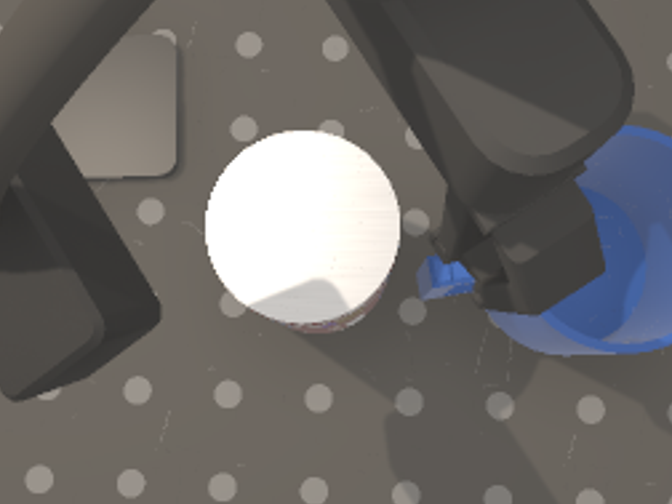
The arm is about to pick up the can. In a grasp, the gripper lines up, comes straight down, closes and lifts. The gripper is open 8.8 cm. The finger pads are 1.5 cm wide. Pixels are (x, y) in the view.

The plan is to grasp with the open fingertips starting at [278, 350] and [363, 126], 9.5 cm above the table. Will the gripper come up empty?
No
